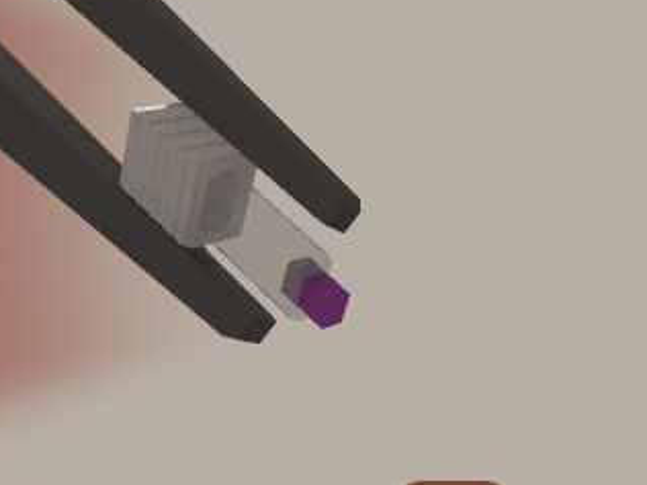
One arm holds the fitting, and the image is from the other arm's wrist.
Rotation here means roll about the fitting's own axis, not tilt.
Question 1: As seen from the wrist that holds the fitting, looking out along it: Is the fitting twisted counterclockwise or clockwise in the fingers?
clockwise
